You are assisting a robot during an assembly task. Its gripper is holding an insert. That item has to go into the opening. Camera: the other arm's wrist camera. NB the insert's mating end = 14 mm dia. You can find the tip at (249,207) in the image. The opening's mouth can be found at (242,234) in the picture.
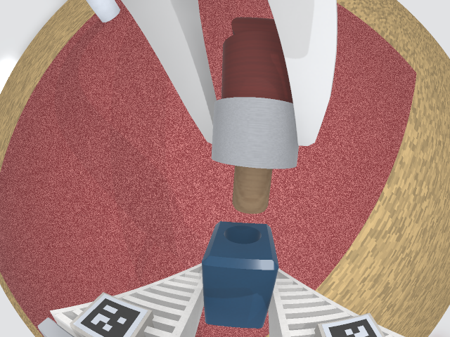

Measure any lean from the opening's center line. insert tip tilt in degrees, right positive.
-2

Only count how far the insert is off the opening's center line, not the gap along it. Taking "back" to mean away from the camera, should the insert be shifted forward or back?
forward
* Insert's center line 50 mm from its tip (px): (259,75)
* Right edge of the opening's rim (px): (261,235)
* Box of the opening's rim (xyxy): [224, 225, 261, 243]
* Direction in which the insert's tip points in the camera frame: [-0.06, 0.98, 0.21]
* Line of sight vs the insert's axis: 68°
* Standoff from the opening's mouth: 10 mm
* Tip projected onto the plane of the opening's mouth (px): (247,229)
